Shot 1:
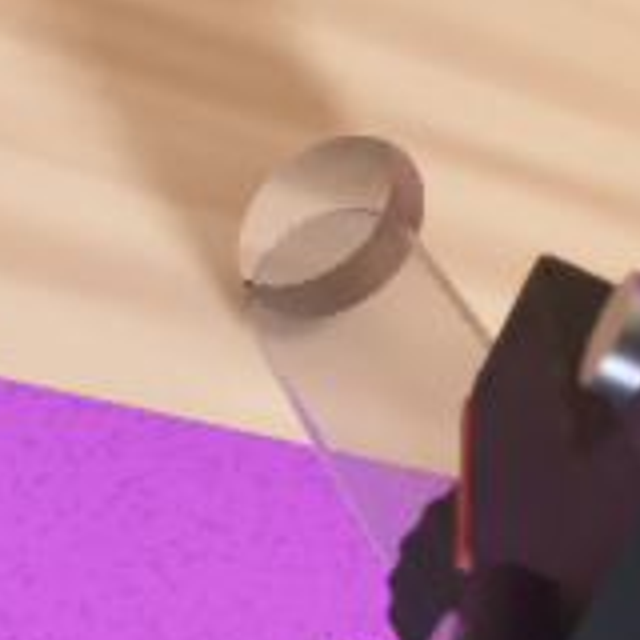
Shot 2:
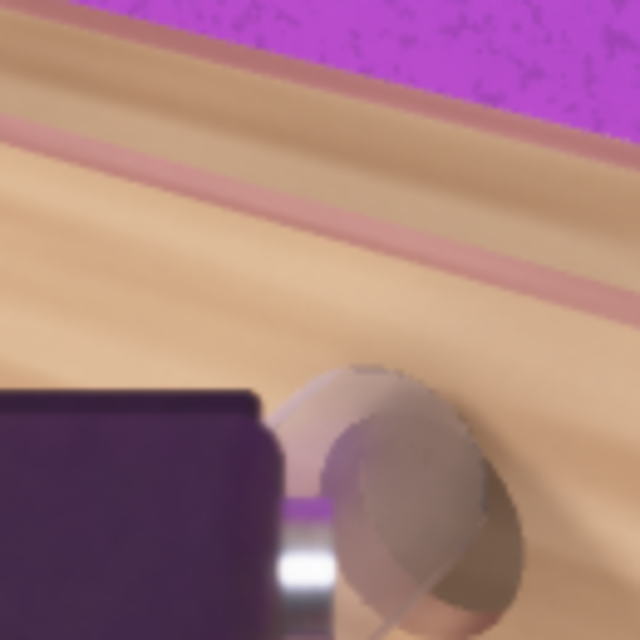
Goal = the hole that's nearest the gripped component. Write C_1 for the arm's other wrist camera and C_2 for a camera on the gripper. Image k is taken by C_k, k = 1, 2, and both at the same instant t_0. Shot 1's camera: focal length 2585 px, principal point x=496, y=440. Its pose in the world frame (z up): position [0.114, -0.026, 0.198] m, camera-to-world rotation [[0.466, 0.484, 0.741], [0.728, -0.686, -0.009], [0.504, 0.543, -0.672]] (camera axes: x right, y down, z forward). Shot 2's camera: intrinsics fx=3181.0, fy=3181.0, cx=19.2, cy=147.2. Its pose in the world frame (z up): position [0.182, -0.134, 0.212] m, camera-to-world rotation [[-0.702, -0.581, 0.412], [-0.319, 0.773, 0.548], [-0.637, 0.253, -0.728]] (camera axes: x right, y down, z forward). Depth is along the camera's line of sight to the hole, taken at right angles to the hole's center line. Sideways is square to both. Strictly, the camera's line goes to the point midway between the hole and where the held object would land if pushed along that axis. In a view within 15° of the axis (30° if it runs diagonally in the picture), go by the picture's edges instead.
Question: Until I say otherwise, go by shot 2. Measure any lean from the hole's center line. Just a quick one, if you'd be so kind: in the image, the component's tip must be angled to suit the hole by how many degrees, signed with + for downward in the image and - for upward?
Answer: +7°
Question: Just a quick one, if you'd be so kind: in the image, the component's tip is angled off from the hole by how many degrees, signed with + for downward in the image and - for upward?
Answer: -7°
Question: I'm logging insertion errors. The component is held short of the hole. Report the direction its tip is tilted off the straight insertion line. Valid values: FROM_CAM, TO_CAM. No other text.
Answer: FROM_CAM
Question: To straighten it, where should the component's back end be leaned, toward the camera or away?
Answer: It should be leaned away from the camera.
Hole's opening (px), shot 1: x=333, y=228
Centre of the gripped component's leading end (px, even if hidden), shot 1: x=335, y=289
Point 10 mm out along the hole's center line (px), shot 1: x=406, y=306
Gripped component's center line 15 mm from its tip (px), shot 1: x=411, y=403
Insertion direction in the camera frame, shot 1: [-0.50, -0.54, 0.67]
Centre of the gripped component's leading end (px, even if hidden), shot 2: x=385, y=468
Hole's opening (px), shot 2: x=419, y=526
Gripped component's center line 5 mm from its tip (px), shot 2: x=350, y=501
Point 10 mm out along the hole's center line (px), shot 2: x=318, y=589
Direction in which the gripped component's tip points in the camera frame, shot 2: [0.48, -0.28, 0.83]
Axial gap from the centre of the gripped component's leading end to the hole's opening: 1.2 mm
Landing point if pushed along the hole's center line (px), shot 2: x=397, y=460
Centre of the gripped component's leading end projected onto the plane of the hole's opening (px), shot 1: x=327, y=280
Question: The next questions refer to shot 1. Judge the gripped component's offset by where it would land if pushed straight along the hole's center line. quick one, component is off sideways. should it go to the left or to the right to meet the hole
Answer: to the right
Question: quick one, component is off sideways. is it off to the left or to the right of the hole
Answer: to the left
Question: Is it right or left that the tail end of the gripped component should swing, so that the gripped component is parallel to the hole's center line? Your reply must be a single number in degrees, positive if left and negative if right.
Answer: -5
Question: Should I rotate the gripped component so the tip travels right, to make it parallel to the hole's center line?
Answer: No
